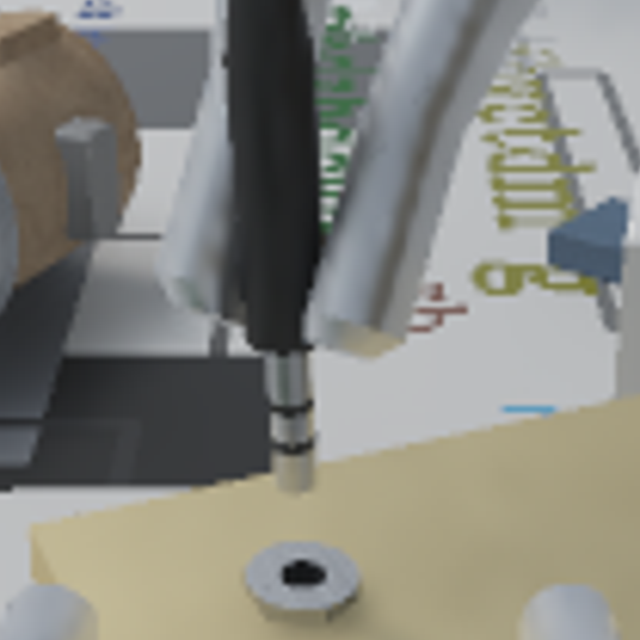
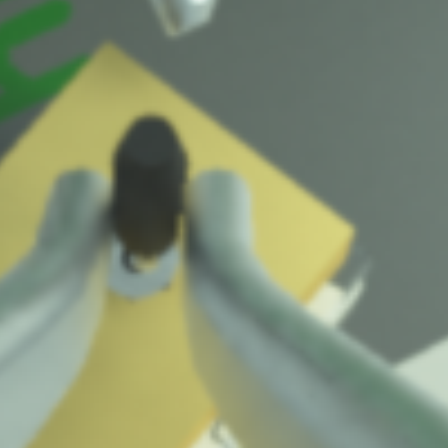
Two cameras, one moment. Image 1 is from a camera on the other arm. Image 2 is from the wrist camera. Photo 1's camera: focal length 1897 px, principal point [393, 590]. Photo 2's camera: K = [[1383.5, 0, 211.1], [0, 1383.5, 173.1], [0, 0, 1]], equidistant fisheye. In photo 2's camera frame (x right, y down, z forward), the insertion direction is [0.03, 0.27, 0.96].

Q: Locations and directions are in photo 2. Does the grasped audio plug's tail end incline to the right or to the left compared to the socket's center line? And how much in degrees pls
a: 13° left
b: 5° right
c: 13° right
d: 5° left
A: b

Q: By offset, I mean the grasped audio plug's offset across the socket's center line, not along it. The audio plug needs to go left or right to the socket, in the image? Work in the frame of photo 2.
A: Left

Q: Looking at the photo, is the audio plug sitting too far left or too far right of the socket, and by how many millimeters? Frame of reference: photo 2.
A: Too far right, 2 mm

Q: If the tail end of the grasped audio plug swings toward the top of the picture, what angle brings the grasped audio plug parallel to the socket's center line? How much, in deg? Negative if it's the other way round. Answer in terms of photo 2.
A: 0

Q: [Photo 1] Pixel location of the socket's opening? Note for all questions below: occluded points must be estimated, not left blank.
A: [302, 574]

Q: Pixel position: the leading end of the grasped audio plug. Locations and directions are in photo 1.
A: [296, 488]

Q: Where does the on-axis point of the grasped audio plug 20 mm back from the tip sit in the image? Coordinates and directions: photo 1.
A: [282, 264]

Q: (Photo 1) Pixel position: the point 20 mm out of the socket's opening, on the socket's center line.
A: [308, 366]

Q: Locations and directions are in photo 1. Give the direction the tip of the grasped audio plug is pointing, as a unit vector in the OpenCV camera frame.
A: [0.02, 0.82, 0.58]

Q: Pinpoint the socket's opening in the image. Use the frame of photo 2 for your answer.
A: [137, 257]

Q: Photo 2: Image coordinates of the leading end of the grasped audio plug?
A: [145, 256]

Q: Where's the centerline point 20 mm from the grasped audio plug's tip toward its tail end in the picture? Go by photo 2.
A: [147, 211]

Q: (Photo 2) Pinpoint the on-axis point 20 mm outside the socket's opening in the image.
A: [121, 214]

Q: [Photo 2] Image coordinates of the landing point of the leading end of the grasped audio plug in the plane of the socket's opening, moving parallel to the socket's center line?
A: [150, 270]

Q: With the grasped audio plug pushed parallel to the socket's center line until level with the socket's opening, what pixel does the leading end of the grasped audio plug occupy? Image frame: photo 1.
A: [295, 560]
